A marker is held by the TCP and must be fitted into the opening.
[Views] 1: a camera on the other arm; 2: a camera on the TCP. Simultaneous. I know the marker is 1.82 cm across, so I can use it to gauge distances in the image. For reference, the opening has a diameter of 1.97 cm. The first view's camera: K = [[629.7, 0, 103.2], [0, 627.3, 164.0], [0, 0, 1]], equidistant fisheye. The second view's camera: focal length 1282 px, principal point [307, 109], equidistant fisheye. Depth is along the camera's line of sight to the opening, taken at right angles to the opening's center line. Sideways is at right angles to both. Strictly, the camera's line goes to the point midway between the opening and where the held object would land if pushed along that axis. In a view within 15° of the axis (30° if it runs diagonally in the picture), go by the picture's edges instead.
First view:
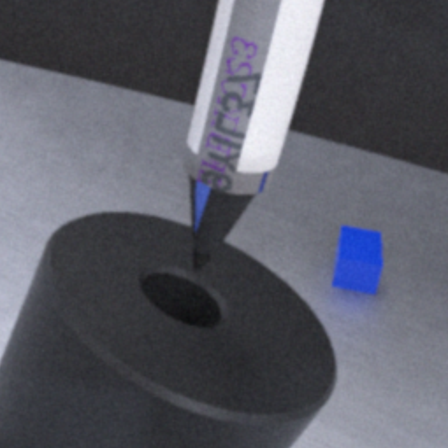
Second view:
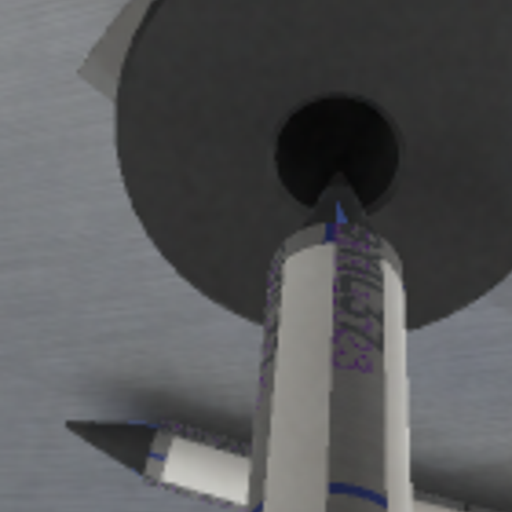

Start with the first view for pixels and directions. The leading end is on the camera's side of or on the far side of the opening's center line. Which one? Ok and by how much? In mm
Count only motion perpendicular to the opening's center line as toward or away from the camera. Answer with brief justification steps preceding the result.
The first view: leading end at [197, 269], opening at [184, 295]
The second view: leading end at [339, 177], opening at [337, 159]
Let g be the gap along the axis, d the offset away from the first view's camera, and s the offset to the right in the first view
s ≈ -0.1 mm
In the first view it looks 6.2 mm out along the axis: 0.87 g + 0.49 d = 6.2
In the second view it looks 2.8 mm out along the axis: 0.34 g - 0.79 d - 0.52 s = 2.8
Solving: g = 7.3 mm, d = -0.3 mm
Final answer: 0.3 mm to the camera's side

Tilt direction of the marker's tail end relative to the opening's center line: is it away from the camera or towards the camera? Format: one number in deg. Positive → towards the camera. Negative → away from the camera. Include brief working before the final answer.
If it were straight, the marker would be seen about 63° from end-on
It's seen about 55° from end-on
Its tail end leans 63 - 55 = 8° towards the camera, so its leading end points away from the camera
Final answer: 8
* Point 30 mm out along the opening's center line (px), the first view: [244, 181]
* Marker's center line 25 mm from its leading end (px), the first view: [226, 170]
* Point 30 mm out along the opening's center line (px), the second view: [342, 233]
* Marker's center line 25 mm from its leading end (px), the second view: [336, 277]
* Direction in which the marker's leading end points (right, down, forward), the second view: [0.04, -0.50, 0.87]
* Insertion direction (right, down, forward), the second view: [0.00, -0.30, 0.95]
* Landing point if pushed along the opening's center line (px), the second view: [337, 161]
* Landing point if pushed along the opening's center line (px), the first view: [183, 295]
